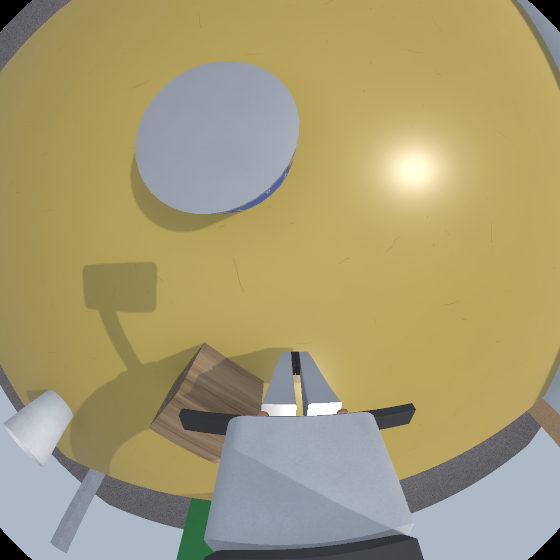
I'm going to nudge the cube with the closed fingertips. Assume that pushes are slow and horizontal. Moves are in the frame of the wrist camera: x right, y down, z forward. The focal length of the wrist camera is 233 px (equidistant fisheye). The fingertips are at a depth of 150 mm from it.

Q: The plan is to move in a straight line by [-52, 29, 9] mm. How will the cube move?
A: It slides along with almost no turn.

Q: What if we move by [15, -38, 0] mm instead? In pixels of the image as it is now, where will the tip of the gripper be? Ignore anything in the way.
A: [318, 299]
